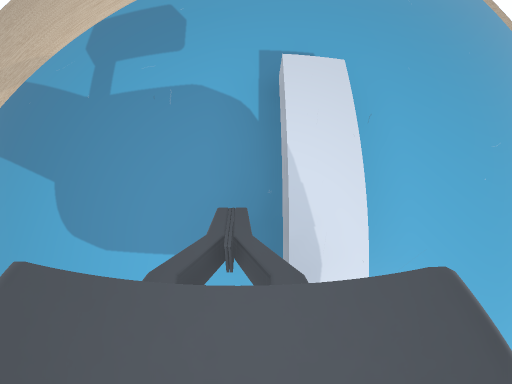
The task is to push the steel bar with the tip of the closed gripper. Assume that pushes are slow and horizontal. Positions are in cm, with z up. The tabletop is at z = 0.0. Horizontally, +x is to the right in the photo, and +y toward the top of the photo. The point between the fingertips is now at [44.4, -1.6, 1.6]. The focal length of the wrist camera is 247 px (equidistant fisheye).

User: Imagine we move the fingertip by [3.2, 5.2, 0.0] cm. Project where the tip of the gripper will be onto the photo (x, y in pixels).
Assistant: [300, 116]

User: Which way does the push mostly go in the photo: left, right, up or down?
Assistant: up

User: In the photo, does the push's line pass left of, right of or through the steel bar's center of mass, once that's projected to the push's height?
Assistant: Left of it

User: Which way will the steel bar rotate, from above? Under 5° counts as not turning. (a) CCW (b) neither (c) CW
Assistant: c
